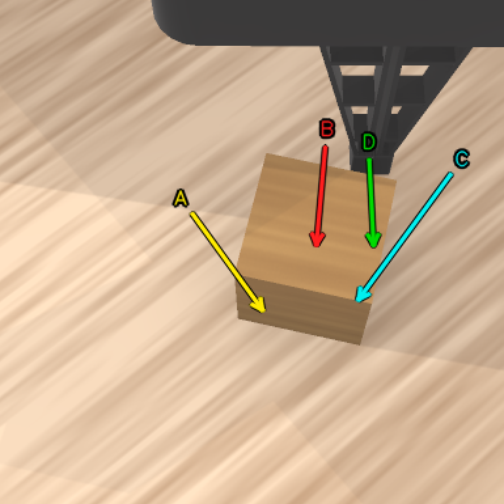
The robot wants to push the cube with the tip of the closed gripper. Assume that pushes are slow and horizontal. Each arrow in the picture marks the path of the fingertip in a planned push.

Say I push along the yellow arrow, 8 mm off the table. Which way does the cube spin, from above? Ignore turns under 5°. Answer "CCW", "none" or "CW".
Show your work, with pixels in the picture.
The push goes from [192, 213] to [262, 310].
In the picture, it goes mostly down.
The center of mass is at [314, 252]. Projected to the push's height, it's at [312, 266].
The push's line passes left of the center of mass.
Pushing down, left of the center of mass, turns it counterclockwise.
Answer: CCW
